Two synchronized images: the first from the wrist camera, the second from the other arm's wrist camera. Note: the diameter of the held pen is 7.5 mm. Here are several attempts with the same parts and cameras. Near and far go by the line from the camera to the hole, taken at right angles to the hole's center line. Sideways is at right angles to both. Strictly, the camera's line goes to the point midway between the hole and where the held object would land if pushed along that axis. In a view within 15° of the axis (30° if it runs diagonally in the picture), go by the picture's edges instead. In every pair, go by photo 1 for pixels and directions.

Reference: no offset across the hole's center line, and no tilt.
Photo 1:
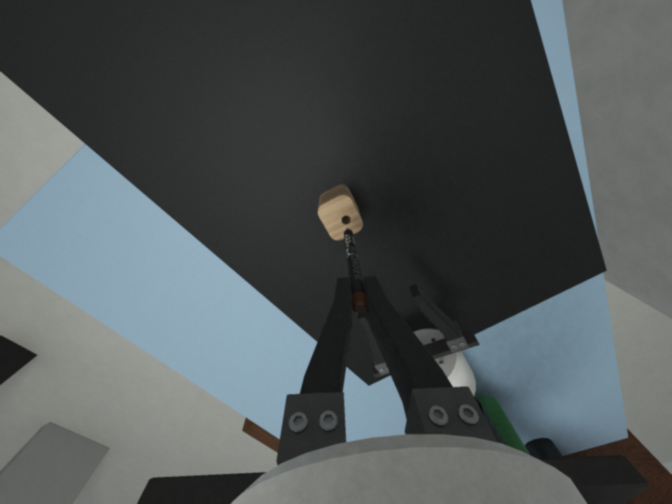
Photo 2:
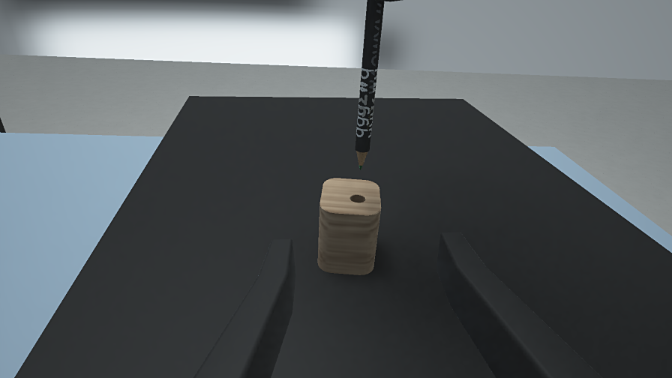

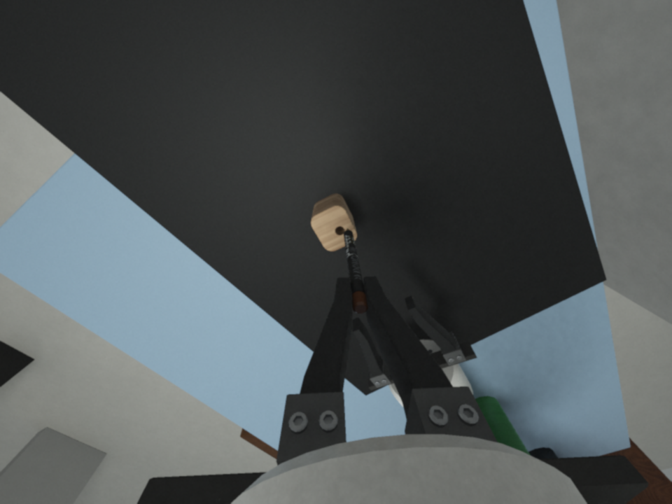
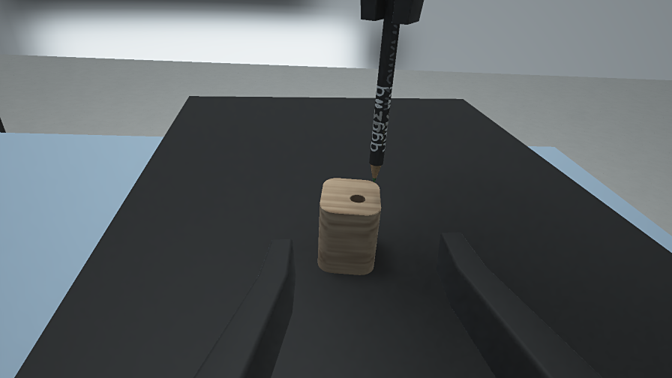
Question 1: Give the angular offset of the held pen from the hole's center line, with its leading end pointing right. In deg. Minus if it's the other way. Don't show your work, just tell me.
0
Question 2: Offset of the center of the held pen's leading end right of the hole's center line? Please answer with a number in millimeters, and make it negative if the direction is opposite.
6.7

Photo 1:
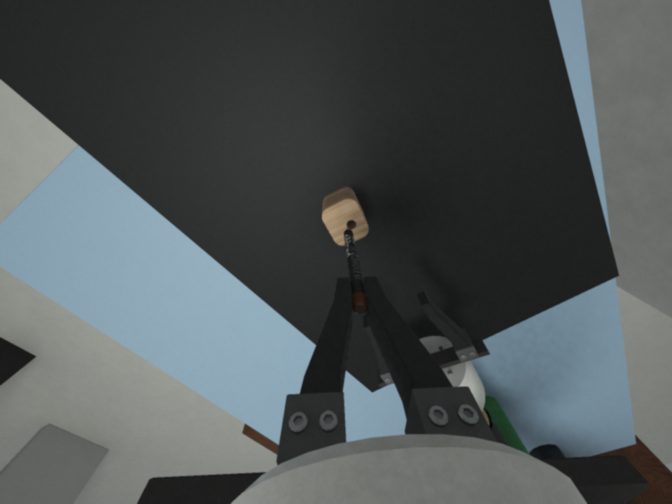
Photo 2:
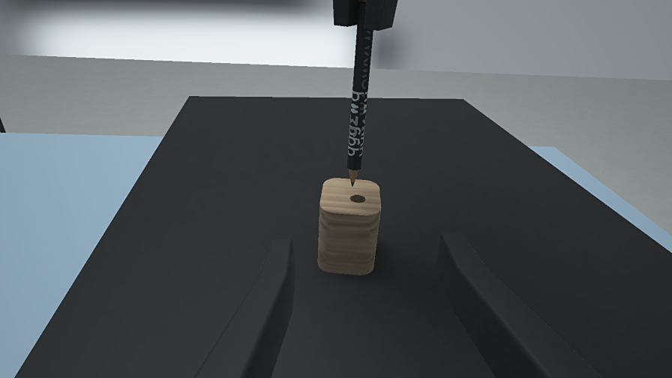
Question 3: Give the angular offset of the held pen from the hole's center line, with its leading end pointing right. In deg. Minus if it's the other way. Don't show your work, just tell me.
0
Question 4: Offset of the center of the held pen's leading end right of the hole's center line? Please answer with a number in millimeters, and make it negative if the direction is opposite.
-3.8

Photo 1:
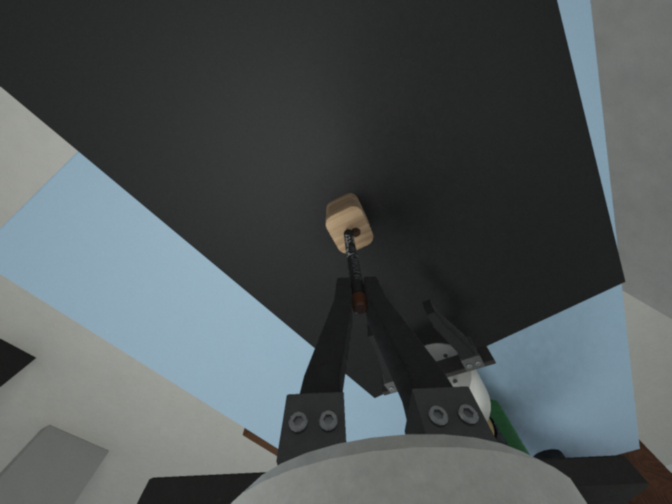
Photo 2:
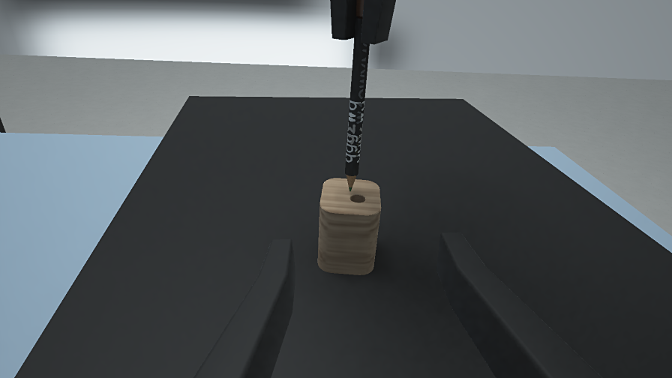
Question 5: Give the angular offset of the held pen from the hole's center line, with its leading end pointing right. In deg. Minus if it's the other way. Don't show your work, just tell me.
0
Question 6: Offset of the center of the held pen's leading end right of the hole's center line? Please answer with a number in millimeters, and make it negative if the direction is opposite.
-6.2

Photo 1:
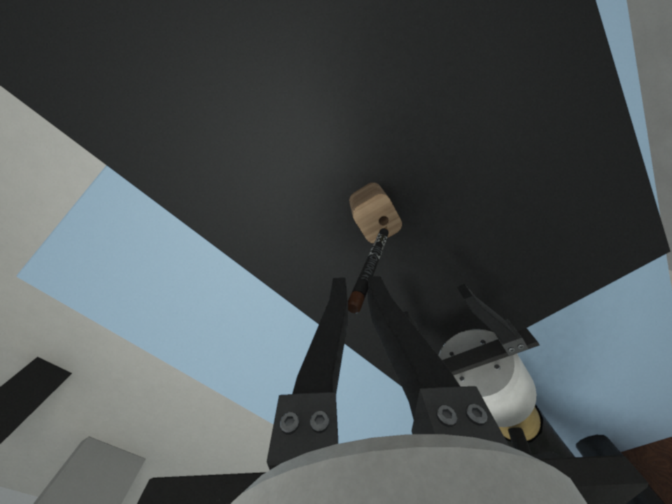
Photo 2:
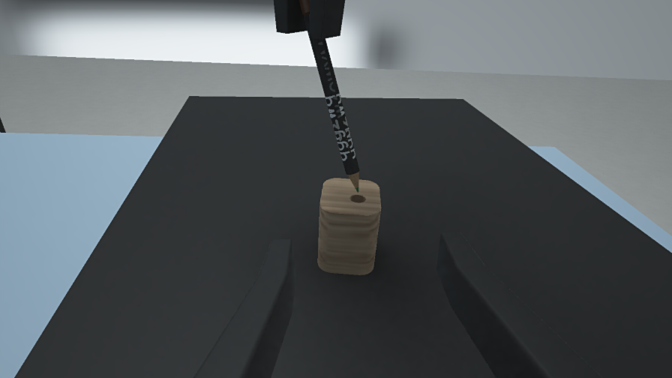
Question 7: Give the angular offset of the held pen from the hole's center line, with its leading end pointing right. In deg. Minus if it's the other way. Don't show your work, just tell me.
19
